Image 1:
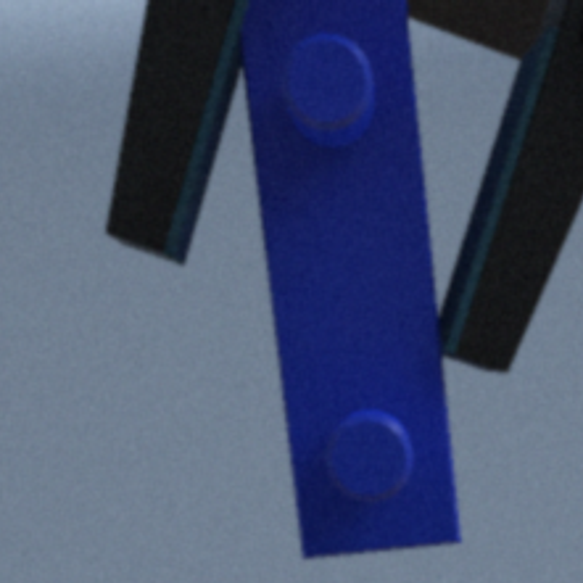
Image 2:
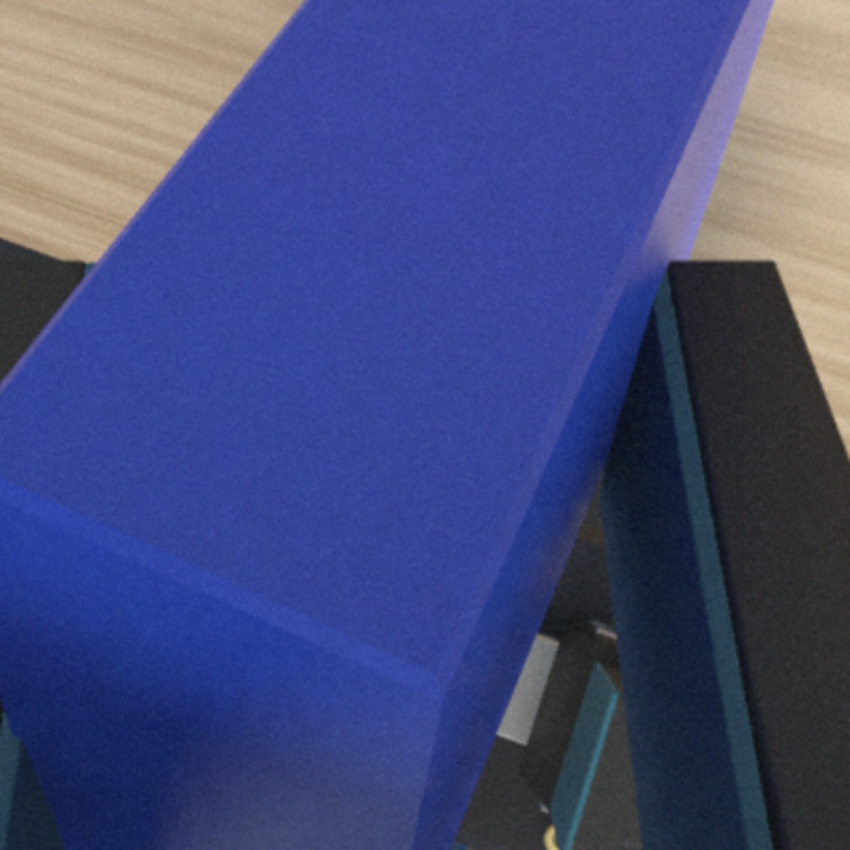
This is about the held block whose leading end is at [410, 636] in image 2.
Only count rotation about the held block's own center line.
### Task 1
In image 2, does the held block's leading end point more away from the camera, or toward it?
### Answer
away

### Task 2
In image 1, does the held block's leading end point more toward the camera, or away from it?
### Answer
toward

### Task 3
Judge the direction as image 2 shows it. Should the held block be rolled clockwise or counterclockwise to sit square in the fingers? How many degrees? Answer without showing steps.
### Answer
counterclockwise, 24°

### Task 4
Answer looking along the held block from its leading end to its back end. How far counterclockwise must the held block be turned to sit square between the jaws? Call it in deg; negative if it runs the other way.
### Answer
-24
